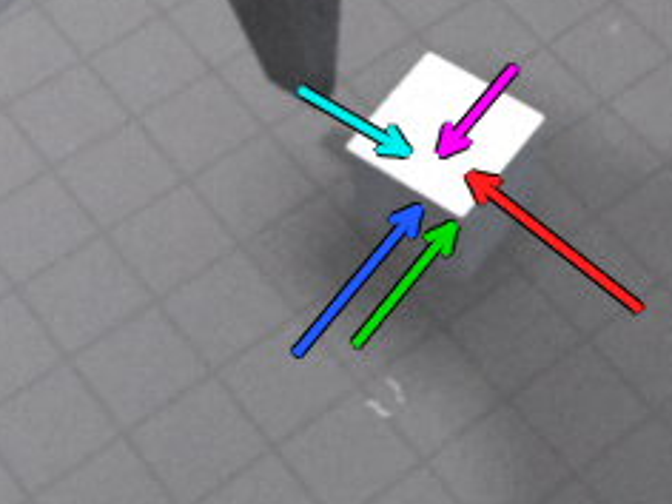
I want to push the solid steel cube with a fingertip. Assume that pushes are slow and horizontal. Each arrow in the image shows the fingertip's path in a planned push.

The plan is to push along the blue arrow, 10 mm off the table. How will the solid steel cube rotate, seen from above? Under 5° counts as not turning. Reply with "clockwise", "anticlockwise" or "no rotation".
no rotation
